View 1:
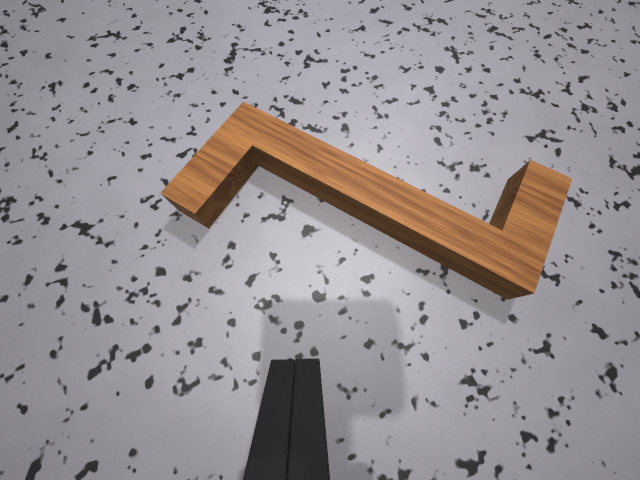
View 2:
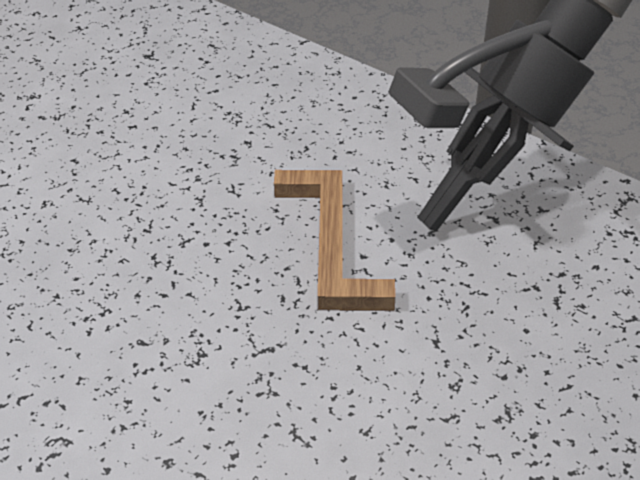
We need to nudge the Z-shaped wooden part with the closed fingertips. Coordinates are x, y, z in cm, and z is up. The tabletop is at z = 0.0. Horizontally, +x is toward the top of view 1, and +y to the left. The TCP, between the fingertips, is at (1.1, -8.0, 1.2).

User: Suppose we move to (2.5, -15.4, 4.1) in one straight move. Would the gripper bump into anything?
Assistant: No
